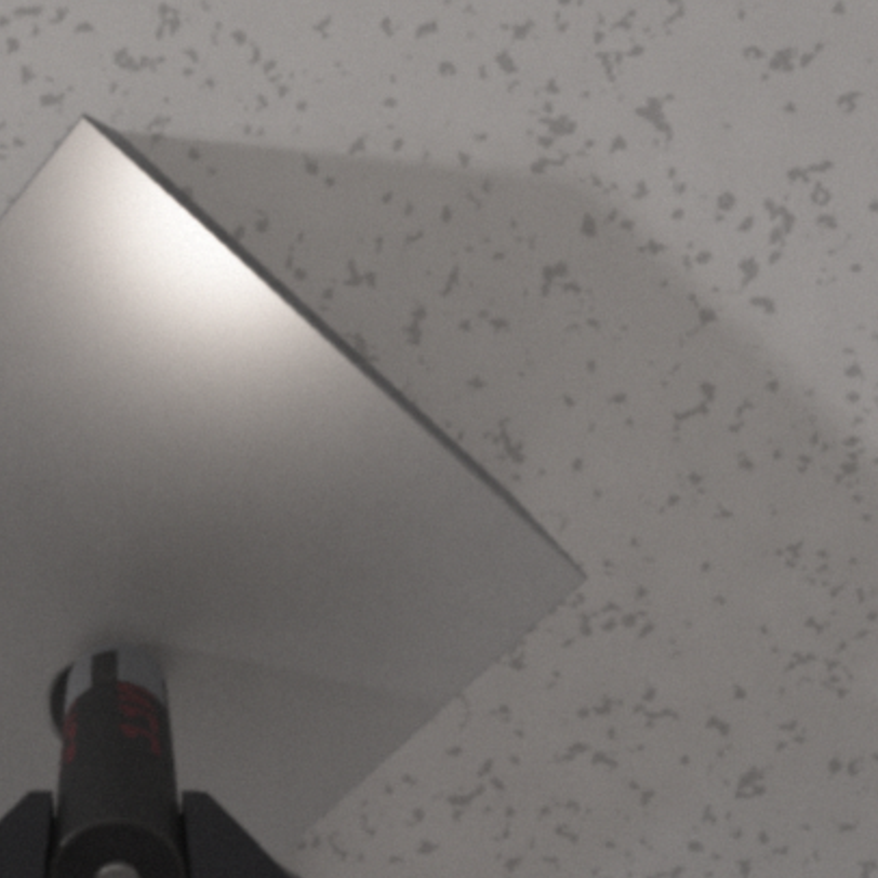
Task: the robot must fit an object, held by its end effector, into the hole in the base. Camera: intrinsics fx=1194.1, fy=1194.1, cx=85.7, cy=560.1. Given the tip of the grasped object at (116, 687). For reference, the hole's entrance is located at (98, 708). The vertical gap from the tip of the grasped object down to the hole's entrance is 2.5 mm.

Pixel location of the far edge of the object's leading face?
(105, 732)

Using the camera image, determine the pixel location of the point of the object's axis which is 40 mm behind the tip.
(117, 830)

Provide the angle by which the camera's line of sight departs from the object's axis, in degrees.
23.4°

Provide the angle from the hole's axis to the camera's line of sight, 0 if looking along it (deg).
24.8°

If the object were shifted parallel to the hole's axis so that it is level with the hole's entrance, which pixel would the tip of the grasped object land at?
(118, 681)

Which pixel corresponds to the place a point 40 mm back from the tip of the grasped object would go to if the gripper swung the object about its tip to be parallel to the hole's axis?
(83, 828)

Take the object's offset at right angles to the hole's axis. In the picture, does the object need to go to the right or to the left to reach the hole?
It needs to go to the left.

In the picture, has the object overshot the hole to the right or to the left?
It has overshot to the right.

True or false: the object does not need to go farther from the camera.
False

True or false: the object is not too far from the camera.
True

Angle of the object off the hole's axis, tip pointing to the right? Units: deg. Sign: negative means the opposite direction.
-5.4

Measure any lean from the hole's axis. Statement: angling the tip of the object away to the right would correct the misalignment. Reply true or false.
true
